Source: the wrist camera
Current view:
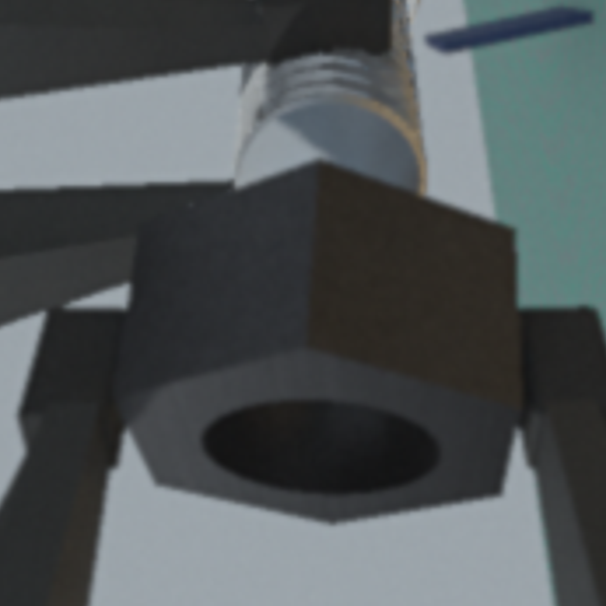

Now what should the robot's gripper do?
Tilt the grasped nut's tail end 4° right and 21° toward the camera, pivoting on its leading end. Move the grasped nut 2 mm toward the camera. Then push it straight on.
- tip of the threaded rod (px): [330, 184]
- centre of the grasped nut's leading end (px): [331, 280]
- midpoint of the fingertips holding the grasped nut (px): [322, 335]
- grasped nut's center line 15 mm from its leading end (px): [323, 403]
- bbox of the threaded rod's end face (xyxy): [239, 103, 420, 257]
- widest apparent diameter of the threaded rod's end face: 181 px
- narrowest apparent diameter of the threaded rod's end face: 154 px
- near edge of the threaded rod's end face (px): [329, 102]
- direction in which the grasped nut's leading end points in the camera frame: [0.06, -0.88, 0.46]
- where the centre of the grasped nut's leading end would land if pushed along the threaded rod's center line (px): [330, 199]
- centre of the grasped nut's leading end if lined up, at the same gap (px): [331, 265]
